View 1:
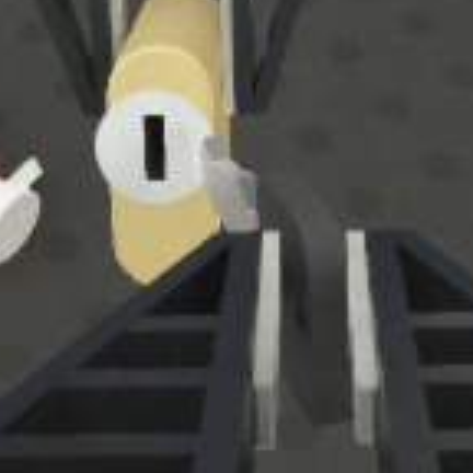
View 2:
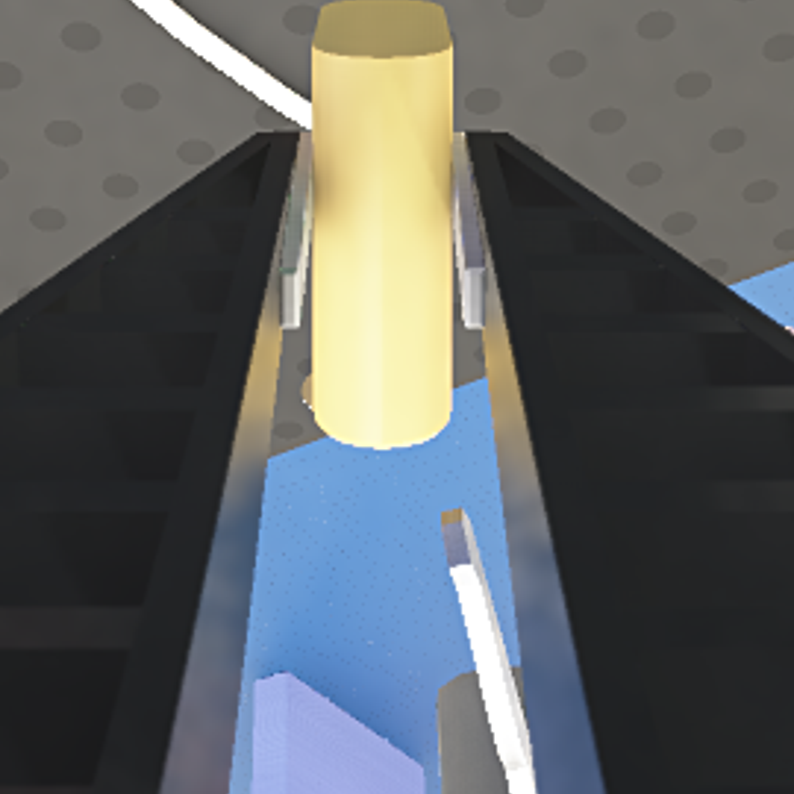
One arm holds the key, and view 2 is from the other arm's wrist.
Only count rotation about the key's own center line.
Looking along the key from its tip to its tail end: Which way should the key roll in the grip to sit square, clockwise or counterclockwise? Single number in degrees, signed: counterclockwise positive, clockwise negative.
3

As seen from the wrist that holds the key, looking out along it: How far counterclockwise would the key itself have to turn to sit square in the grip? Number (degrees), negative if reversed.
-3
